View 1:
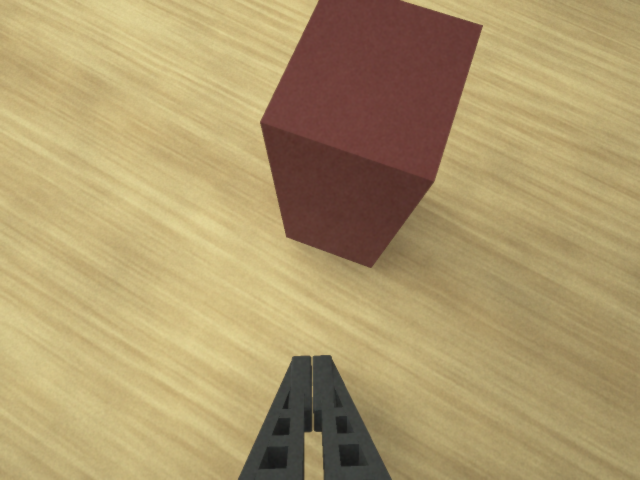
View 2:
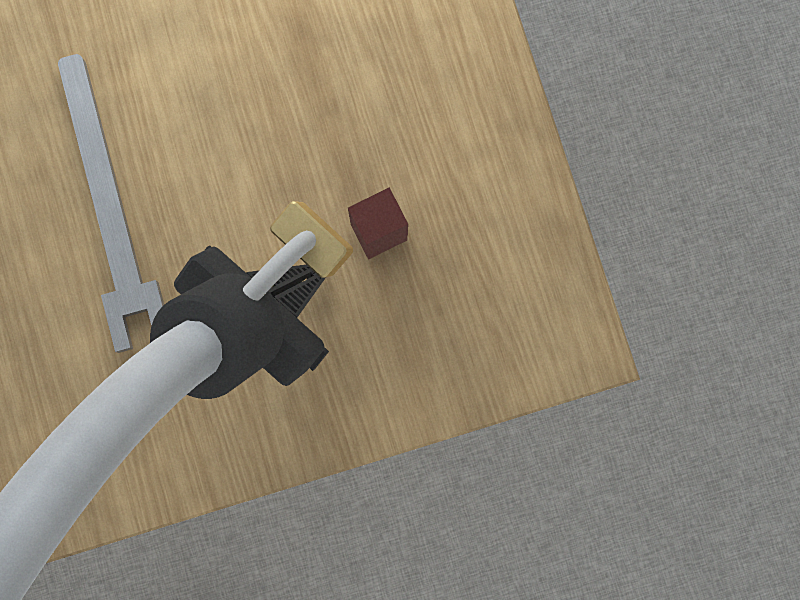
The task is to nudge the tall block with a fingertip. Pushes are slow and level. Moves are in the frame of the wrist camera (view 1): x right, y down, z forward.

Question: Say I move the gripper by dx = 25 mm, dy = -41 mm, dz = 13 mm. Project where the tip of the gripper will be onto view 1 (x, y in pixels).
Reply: (385, 234)

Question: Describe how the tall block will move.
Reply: It slides, and turns counterclockwise by about 25° (seen from above).
